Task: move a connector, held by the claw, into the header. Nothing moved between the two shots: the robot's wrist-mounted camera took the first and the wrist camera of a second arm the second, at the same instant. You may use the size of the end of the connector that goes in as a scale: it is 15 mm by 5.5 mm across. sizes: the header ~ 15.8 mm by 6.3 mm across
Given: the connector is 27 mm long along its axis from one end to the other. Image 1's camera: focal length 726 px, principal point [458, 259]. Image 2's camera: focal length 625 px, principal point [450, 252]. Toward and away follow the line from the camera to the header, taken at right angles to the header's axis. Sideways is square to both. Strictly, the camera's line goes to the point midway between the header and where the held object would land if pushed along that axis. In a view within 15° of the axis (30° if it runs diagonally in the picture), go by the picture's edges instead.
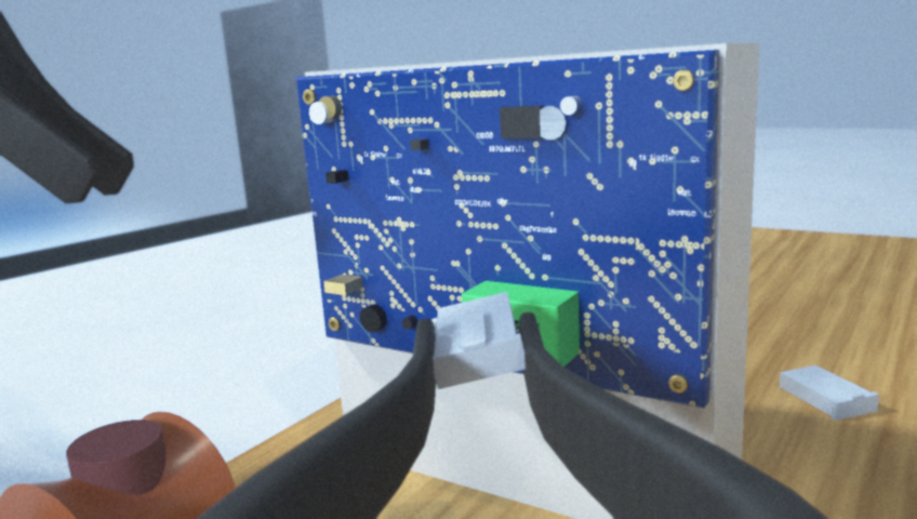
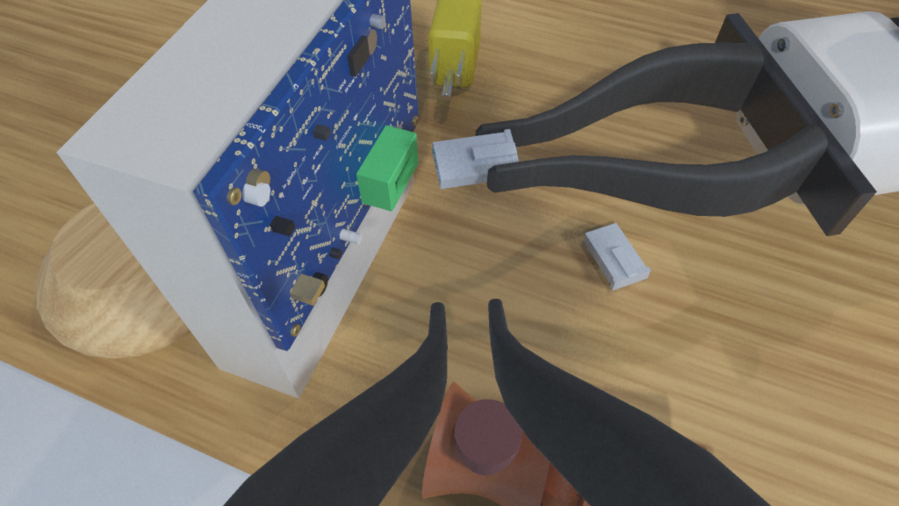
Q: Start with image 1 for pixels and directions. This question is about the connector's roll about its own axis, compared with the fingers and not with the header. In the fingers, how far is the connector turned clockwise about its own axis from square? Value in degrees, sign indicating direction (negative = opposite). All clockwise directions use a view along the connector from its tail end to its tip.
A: -11
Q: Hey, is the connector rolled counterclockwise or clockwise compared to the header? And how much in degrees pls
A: Counterclockwise, 11 degrees
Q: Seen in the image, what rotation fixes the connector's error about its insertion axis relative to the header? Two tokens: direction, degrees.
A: clockwise 11
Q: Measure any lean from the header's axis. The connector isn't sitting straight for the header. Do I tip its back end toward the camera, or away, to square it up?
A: Away
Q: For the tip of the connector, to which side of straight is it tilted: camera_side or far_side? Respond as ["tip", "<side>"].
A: ["tip", "far_side"]
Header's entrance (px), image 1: [508, 331]
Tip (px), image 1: [475, 311]
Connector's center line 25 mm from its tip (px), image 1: [478, 359]
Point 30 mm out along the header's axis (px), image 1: [435, 382]
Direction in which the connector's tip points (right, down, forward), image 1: [0.00, -0.27, 0.96]
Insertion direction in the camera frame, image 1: [0.53, -0.25, 0.81]
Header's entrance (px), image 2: [404, 172]
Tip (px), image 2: [436, 165]
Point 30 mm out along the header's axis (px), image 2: [486, 194]
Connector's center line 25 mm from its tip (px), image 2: [508, 155]
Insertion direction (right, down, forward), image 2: [-0.94, -0.28, 0.21]
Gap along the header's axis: 12 mm
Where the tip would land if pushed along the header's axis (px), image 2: [402, 156]
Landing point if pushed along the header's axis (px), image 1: [503, 295]
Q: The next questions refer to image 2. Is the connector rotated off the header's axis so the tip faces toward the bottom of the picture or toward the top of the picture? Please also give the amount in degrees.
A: Down, 23 degrees
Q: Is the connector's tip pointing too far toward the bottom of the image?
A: Yes
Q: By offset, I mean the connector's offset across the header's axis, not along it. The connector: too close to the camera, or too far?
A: Too close
